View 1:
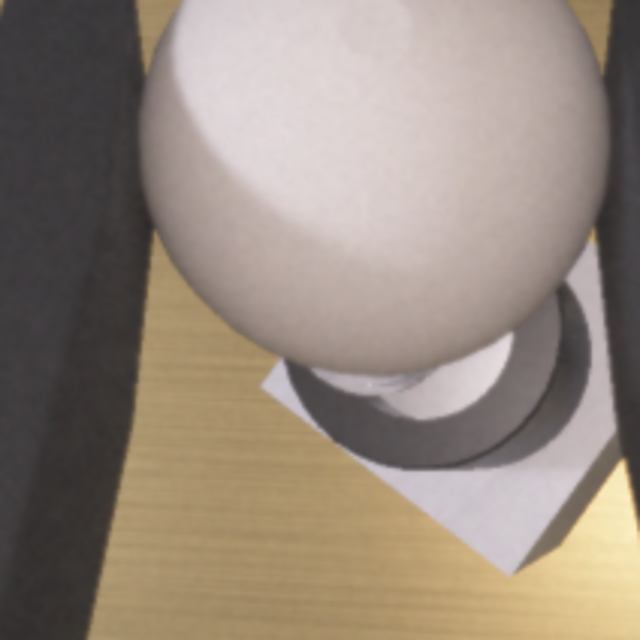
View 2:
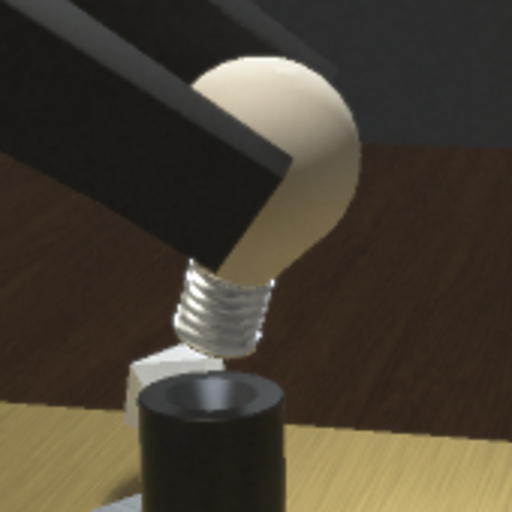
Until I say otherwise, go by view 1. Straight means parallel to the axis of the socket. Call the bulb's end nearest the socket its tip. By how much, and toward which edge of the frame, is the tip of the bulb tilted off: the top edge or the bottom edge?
16.3° toward the bottom edge
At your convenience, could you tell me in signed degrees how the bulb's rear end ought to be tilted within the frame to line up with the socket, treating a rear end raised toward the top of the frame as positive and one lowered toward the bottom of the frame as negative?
-16.3°
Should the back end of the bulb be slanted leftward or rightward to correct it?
It should be slanted leftward.
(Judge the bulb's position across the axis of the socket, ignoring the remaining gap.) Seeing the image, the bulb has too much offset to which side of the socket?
The left
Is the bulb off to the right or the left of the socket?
It's off to the left.
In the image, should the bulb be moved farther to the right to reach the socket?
Yes
